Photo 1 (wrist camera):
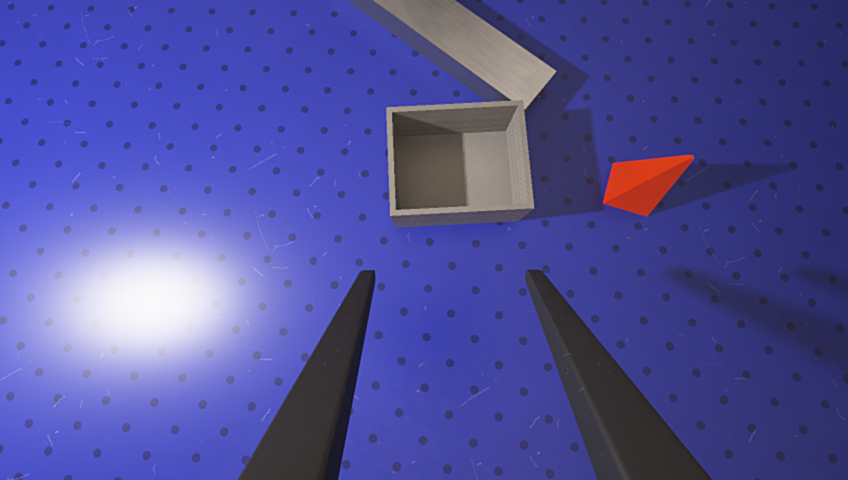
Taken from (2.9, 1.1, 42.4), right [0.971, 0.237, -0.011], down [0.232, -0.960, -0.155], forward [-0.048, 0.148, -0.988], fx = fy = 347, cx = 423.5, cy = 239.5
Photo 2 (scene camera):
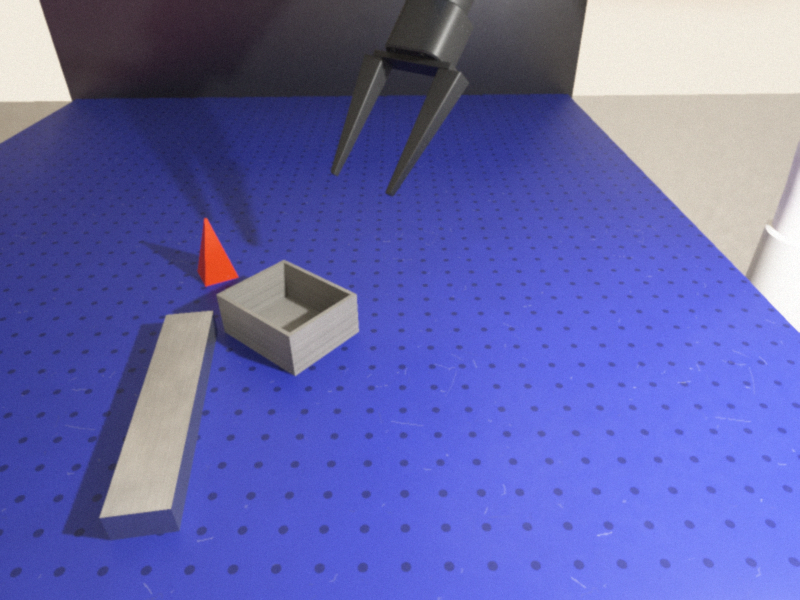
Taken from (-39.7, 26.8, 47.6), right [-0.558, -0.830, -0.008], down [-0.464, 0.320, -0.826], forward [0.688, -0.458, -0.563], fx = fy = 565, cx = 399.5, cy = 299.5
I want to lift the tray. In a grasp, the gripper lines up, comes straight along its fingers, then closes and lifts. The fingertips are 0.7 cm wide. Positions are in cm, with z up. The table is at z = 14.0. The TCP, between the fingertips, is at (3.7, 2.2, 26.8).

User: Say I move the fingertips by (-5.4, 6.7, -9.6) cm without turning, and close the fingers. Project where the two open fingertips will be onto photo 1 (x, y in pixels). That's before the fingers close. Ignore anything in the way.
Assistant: (347, 178) and (436, 178)

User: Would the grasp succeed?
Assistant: Yes

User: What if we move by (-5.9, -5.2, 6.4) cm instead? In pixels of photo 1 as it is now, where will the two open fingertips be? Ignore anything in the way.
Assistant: (59, 405) and (325, 405)

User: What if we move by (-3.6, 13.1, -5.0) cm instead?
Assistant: (385, 70) and (488, 69)
